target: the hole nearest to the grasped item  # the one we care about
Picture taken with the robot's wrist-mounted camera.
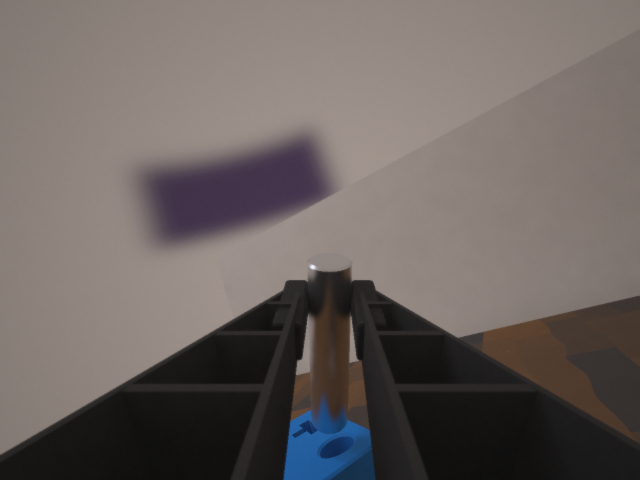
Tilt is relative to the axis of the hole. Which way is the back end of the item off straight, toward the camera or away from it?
Toward the camera, by 32.7°.

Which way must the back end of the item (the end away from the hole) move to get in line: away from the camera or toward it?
Away from the camera

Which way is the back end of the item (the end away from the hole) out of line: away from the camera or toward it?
Toward it

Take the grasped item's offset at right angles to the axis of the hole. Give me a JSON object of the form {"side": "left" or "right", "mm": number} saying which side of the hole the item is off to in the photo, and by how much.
{"side": "right", "mm": 0.7}

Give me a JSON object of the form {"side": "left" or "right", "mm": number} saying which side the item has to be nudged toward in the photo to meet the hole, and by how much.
{"side": "left", "mm": 0.7}

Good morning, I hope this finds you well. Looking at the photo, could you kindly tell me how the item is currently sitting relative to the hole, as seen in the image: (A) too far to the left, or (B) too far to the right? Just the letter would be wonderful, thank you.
B

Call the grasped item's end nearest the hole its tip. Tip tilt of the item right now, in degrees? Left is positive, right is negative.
+13.0°

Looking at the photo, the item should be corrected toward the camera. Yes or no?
No

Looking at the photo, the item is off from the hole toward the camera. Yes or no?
Yes
